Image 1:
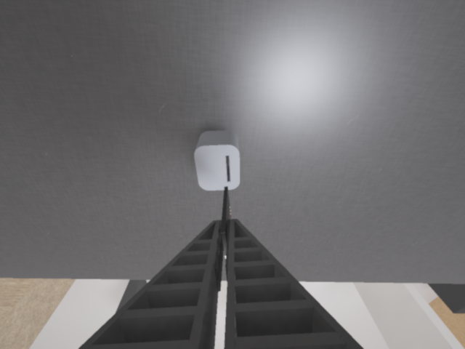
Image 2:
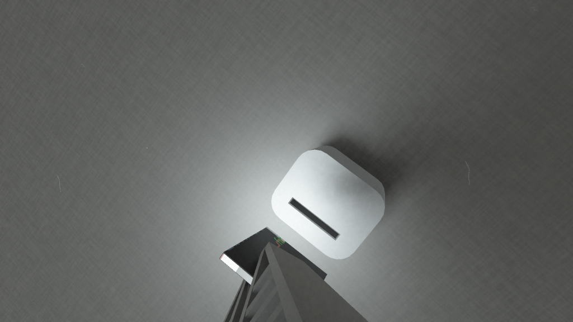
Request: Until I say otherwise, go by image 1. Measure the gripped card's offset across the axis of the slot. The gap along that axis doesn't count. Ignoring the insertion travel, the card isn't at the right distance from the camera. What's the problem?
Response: It's too close to the camera.
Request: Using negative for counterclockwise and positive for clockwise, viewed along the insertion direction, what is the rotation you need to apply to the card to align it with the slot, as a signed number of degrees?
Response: +2°
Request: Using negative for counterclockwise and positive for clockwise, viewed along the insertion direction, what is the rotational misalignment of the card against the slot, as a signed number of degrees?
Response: -2°
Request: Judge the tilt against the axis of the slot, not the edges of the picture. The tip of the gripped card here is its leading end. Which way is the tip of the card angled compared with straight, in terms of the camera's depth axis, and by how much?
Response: Toward the camera, 4°
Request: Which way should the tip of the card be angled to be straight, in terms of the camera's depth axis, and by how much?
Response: Away from the camera, 4°
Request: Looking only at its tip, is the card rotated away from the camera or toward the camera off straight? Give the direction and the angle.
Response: Toward the camera, 4°
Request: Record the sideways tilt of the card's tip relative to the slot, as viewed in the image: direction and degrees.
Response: Right, 2°
